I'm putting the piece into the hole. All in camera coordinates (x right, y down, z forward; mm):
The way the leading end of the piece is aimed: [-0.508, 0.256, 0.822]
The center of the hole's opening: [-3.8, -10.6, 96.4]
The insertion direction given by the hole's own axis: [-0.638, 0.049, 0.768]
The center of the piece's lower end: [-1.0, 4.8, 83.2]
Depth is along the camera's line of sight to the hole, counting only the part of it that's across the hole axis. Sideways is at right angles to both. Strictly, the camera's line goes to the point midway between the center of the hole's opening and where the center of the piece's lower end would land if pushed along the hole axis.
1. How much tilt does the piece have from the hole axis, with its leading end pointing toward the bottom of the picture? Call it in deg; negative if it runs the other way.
13
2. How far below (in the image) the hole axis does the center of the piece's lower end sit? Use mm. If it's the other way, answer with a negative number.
15.2
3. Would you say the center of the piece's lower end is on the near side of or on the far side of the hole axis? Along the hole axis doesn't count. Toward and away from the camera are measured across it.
near side
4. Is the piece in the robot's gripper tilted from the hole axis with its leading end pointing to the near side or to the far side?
far side
